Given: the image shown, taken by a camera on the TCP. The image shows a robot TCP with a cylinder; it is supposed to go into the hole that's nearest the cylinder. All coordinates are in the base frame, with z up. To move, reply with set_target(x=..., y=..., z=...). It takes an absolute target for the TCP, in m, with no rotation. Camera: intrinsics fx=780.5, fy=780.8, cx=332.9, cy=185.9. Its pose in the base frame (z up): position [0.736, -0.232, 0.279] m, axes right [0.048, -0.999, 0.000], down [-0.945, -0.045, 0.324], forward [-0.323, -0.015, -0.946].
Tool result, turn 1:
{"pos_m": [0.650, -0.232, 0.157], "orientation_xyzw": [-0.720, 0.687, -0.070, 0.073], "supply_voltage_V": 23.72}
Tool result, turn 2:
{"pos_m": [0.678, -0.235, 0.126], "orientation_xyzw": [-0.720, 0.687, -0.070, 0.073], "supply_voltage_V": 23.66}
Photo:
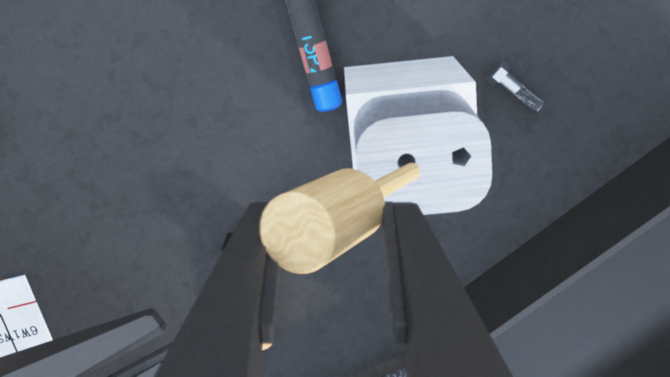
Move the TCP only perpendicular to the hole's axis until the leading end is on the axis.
set_target(x=0.676, y=-0.235, z=0.126)

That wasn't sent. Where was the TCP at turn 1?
[0.650, -0.232, 0.157]

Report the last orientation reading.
[-0.720, 0.687, -0.070, 0.073]
